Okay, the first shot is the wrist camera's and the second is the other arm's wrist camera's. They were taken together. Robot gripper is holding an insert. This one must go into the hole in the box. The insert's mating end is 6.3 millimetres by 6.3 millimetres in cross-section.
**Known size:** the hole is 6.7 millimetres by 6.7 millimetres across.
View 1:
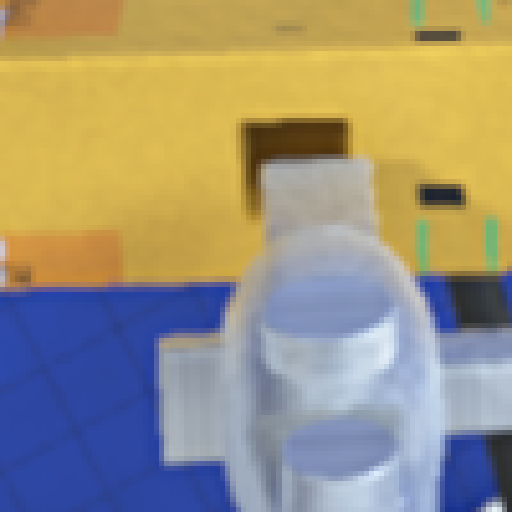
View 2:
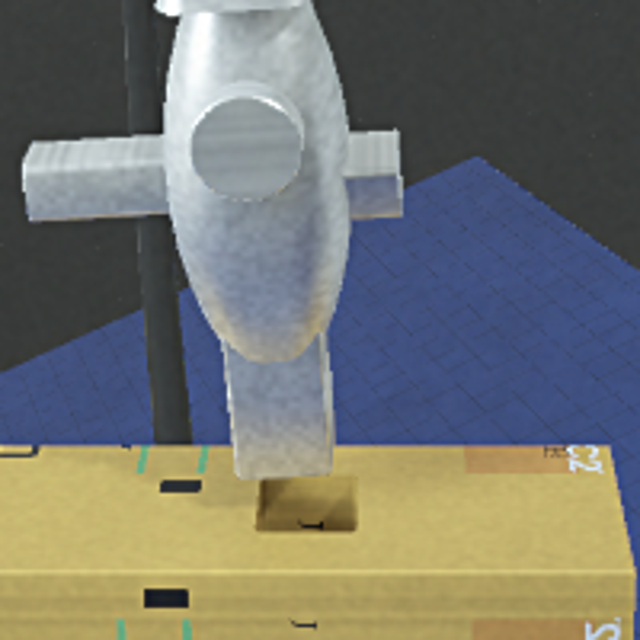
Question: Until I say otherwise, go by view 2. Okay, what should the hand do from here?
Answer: Tilt the insert's rear end 4 degrees right, pivoting on its tip. Shift the insert 1.3 mm right and 0.7 mm towards the camera. Then push it straight in.
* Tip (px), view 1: (317, 206)
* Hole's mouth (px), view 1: (295, 170)
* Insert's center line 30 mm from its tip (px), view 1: (337, 493)
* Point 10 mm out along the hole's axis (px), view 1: (288, 251)
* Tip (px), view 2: (286, 452)
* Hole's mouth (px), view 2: (307, 503)
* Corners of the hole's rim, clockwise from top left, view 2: (260, 475), (358, 475), (357, 532), (254, 532)
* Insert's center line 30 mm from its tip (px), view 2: (246, 26)
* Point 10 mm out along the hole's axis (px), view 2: (305, 369)
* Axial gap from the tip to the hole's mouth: 3.4 mm
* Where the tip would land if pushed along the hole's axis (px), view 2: (287, 497)
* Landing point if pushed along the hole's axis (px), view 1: (319, 179)
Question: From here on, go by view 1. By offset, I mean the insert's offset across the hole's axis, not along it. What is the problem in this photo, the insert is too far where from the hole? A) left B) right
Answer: B
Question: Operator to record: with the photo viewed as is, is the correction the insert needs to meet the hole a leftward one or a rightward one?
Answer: Leftward
